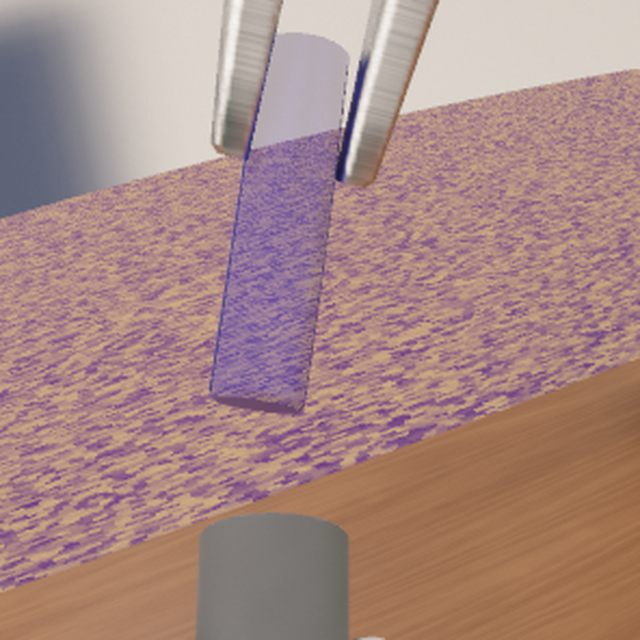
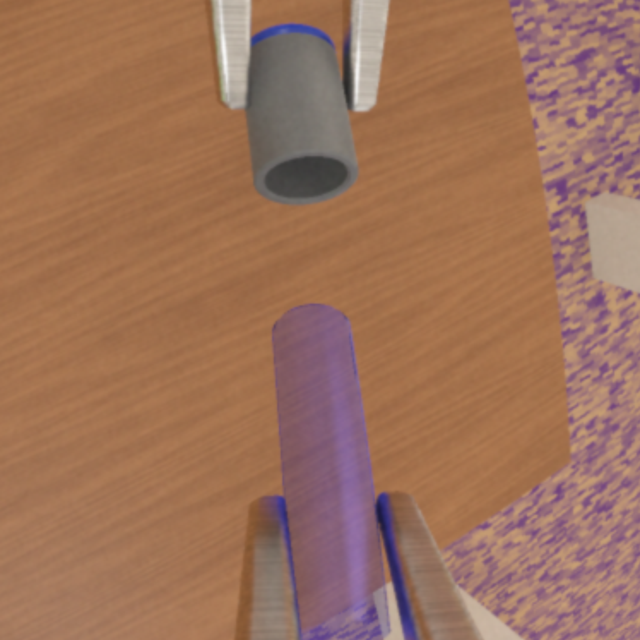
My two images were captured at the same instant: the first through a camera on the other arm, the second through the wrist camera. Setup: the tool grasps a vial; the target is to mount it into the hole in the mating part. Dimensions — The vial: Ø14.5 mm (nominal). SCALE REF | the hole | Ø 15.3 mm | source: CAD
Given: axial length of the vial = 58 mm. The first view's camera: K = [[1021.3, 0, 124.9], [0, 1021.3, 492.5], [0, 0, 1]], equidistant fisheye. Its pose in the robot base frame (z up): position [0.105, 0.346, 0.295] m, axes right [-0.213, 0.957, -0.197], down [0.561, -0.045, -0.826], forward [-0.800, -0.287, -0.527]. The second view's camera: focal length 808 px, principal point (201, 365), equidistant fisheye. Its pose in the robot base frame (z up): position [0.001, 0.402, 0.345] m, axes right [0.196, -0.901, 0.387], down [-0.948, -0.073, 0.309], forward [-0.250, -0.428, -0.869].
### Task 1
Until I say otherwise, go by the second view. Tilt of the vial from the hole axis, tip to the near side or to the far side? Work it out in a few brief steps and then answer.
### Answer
If it were straight, the vial would be seen about 70° from end-on
It's seen about 51° from end-on
Its back end leans 70 - 51 = 19° to the near side, so its tip points to the far side
Answer: Far side

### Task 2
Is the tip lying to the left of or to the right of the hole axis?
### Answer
Left

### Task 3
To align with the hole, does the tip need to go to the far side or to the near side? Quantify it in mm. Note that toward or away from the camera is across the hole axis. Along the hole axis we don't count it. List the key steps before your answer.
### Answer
The second view: tip at (310, 327), hole at (306, 180)
The first view: tip at (255, 405), hole at (274, 536)
Let g be the gap along the axis, d the offset away from the second view's camera, and s the offset to the right in the second view
s ≈ -2.7 mm
In the second view it looks 26.5 mm out along the axis: 0.87 g + 0.5 d + 0.01 s = 26.5
In the first view it looks 19.2 mm out along the axis: 0.95 g - 0.27 d + 0.14 s = 19.2
Solving: g = 23.9 mm, d = 11.5 mm
Answer: 11.5 mm to the near side
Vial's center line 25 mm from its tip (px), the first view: (279, 244)
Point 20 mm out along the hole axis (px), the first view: (274, 395)
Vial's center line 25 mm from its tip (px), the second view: (323, 445)
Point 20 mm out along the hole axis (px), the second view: (320, 281)
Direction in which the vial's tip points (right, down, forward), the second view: [-0.01, -0.80, 0.60]
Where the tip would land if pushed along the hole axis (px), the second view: (296, 211)
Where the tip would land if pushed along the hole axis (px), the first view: (253, 561)

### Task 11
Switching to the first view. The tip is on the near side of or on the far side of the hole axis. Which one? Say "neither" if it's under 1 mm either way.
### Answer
Far side

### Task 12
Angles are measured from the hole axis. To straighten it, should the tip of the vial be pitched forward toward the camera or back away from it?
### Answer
The tip should be pitched forward toward the camera.

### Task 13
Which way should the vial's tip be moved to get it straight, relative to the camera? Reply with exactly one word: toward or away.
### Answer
toward
